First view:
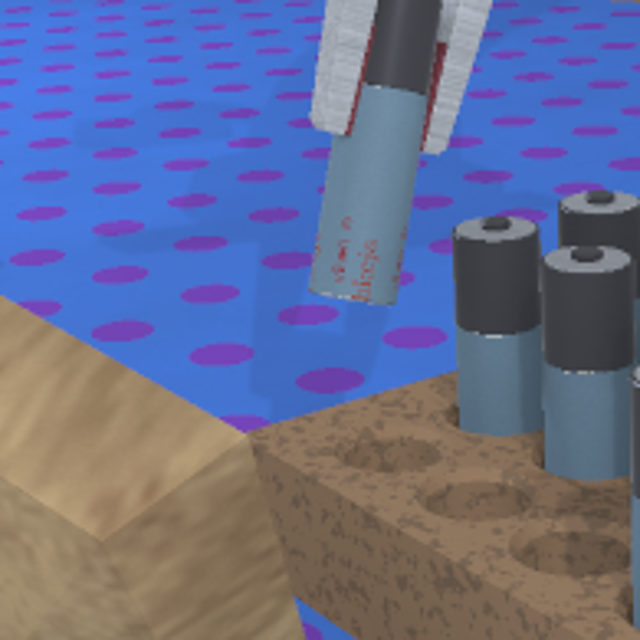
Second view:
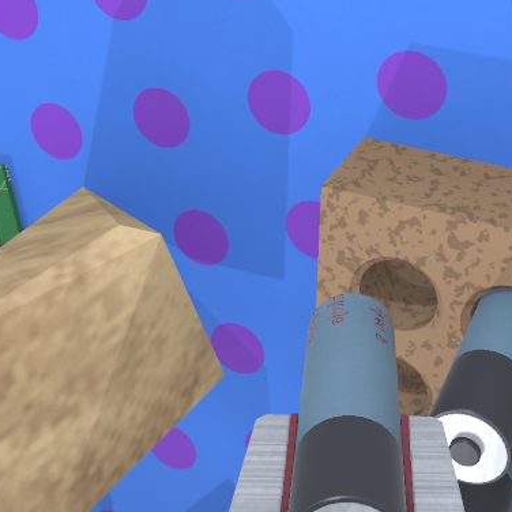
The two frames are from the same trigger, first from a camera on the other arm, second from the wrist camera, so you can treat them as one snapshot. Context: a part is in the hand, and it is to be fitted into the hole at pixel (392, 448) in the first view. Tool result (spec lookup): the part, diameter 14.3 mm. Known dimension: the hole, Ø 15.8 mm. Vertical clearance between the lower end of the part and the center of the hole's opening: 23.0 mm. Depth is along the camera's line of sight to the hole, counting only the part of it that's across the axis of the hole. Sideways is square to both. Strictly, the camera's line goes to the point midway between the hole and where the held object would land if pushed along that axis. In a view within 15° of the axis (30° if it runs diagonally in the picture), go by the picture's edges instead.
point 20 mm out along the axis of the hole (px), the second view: [358, 362]

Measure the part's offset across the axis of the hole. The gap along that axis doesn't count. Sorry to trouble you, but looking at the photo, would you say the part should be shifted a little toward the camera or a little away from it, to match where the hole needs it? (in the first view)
toward
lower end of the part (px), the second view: [351, 331]

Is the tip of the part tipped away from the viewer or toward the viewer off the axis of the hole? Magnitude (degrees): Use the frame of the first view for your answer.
18 degrees toward

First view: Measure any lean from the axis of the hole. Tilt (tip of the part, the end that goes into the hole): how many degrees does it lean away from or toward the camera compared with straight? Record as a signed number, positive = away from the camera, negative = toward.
-18°
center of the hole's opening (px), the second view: [395, 300]
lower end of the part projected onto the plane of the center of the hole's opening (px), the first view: [358, 433]
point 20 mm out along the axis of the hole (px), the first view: [386, 330]
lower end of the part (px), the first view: [351, 299]

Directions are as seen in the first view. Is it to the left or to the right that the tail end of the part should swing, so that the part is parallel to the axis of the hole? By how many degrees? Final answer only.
12 degrees left

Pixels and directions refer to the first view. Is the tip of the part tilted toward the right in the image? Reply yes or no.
no
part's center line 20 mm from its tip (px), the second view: [349, 400]
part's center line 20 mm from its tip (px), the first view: [371, 177]
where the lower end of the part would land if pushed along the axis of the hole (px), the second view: [395, 261]

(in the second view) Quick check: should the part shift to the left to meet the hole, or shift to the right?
It should shift to the right.

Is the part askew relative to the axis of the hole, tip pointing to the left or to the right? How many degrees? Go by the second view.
15 degrees left

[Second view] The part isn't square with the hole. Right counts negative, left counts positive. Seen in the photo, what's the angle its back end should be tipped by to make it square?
15°
